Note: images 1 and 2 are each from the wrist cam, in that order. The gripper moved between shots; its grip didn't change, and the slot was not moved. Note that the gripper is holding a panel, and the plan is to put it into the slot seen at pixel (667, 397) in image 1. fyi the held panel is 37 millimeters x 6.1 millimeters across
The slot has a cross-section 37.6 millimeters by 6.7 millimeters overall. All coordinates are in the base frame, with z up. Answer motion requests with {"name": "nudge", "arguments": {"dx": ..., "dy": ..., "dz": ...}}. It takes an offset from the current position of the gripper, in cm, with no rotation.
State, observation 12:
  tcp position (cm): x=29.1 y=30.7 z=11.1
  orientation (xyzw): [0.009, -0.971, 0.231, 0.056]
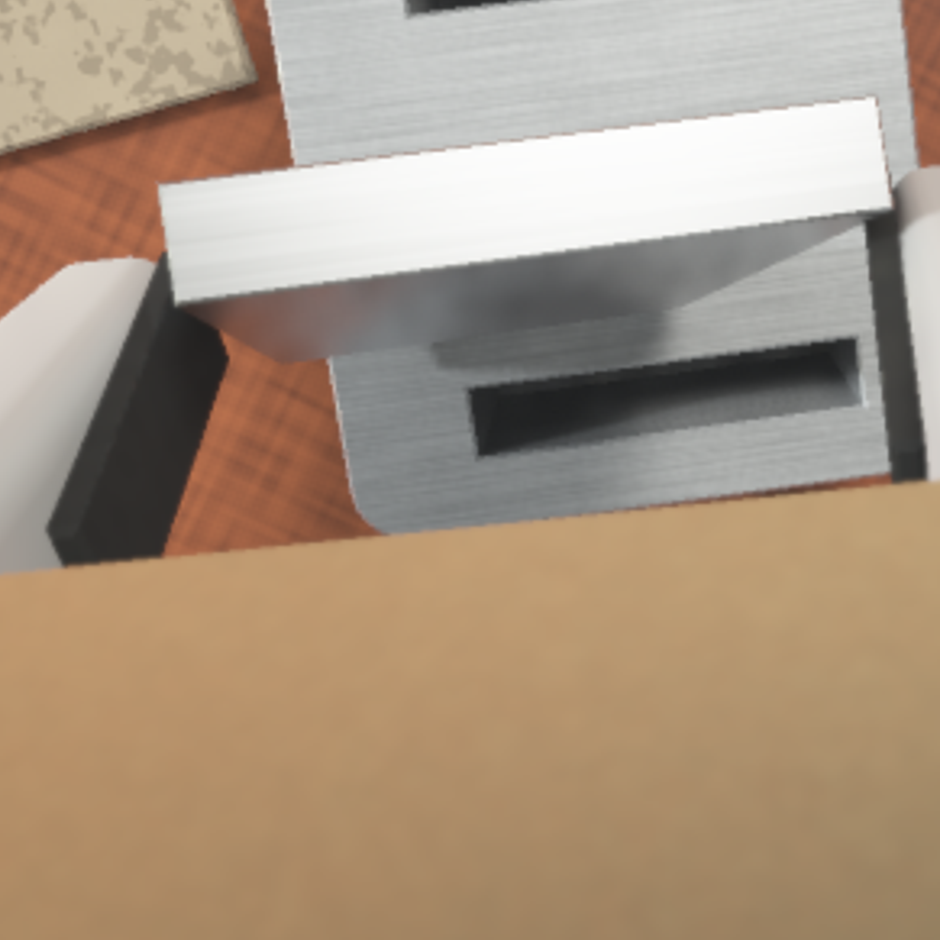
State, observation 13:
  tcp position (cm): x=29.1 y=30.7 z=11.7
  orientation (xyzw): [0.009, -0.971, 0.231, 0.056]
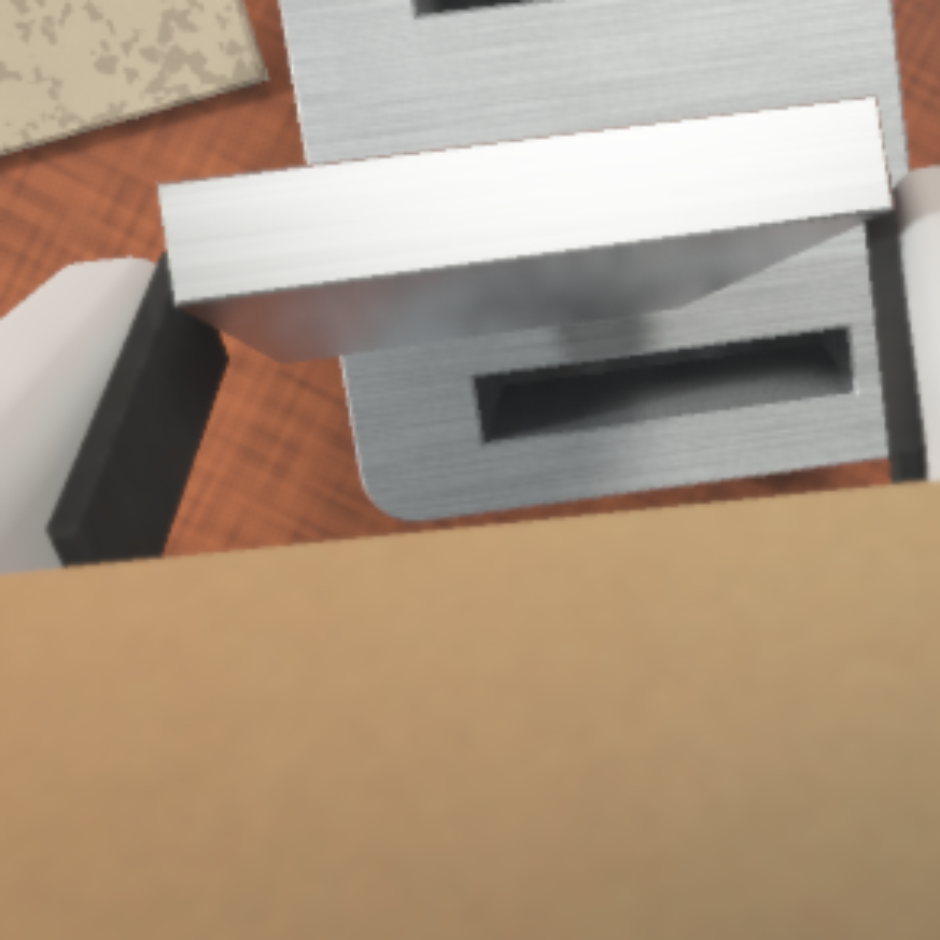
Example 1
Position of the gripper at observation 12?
x=29.1 y=30.7 z=11.1
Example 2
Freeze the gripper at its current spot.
{"name": "nudge", "arguments": {"dx": 0.0, "dy": 0.0, "dz": 0.0}}
